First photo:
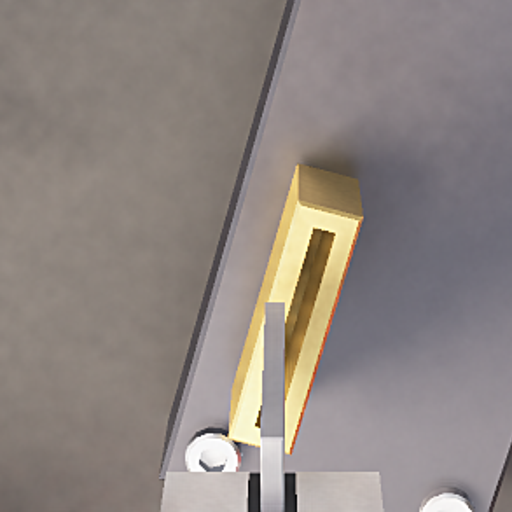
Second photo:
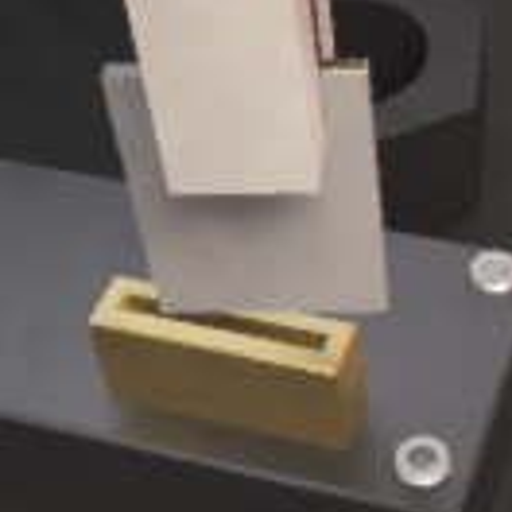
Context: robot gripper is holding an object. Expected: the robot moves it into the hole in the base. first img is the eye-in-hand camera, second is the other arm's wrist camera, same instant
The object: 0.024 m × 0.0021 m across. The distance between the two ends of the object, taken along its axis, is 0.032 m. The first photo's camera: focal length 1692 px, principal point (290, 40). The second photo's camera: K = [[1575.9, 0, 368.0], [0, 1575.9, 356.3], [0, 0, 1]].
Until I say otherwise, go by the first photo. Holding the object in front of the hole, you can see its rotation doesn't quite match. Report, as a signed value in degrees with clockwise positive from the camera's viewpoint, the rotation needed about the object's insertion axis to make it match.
+16 degrees
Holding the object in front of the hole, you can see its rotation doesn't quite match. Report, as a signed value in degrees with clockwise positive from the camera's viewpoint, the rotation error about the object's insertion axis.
-16 degrees
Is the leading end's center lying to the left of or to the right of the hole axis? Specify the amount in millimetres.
left, 2.1 mm
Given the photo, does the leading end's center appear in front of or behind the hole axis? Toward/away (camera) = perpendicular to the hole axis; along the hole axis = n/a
behind
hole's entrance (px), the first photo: (294, 331)
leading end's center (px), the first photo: (275, 405)
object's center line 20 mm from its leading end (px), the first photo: (273, 496)
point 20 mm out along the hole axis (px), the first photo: (295, 411)
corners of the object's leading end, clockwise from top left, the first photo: (265, 301), (284, 301), (284, 506), (265, 506)
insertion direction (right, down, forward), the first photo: [0.00, -0.23, 0.97]
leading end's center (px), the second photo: (275, 306)
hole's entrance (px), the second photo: (221, 321)
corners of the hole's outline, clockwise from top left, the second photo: (124, 292), (330, 334), (323, 352), (115, 308)
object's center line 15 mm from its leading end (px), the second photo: (257, 203)
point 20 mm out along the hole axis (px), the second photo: (192, 187)
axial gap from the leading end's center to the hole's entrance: 4.7 mm
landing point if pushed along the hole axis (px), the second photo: (280, 335)
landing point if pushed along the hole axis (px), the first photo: (275, 387)
